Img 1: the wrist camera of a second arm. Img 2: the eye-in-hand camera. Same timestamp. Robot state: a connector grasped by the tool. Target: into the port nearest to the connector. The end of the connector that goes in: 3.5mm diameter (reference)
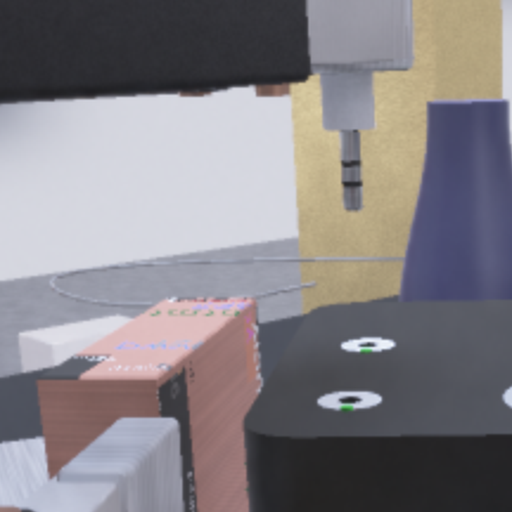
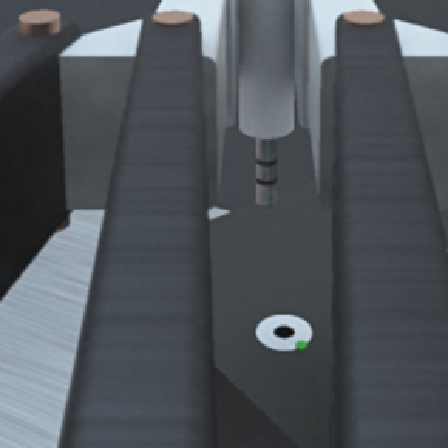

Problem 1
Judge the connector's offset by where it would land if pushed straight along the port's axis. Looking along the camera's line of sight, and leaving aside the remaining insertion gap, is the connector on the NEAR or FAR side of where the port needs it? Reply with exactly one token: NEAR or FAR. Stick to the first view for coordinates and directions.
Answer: FAR

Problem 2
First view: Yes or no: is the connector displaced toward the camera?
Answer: No

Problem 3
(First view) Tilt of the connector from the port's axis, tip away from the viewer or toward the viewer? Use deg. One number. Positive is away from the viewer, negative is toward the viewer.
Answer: 1

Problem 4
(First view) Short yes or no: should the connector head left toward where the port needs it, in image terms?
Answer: No

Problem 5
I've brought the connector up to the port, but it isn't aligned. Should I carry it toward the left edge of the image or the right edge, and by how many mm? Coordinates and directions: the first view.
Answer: The right edge, 2 mm
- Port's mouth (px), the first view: (368, 345)
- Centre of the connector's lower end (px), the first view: (353, 210)
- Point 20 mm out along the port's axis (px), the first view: (363, 233)
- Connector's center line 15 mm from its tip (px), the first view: (349, 122)
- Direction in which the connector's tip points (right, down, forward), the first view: [0.03, 0.96, 0.29]
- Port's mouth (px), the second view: (284, 332)
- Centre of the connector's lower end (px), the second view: (266, 203)
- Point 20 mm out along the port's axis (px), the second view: (284, 226)
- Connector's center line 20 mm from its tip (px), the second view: (266, 92)
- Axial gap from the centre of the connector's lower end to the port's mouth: 24 mm
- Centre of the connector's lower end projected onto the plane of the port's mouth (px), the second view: (266, 328)
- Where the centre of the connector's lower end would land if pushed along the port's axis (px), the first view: (358, 341)

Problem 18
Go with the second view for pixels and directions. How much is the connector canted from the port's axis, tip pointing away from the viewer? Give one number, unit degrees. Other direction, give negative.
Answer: 1

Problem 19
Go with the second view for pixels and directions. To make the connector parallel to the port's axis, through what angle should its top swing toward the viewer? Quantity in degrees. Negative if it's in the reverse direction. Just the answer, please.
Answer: -1
